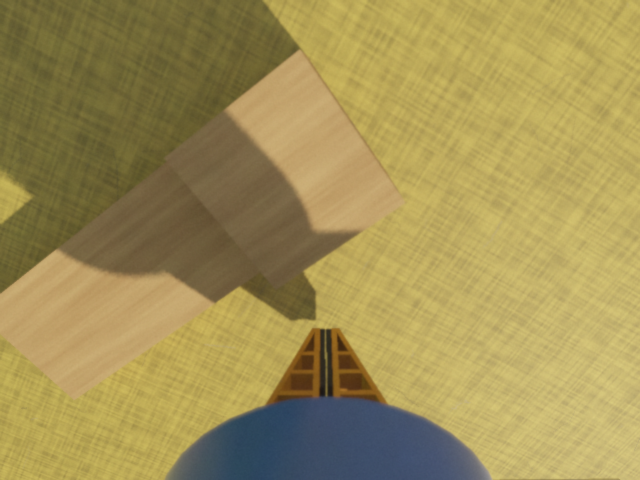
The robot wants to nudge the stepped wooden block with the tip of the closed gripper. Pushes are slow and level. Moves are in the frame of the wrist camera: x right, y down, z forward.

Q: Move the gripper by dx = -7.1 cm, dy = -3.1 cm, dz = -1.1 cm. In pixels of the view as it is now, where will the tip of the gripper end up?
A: [107, 256]

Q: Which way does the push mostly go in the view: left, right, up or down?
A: left

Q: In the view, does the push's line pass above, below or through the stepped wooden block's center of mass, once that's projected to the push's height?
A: Below it

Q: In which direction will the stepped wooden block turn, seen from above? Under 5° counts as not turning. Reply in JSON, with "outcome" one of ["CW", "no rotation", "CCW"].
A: {"outcome": "CW"}
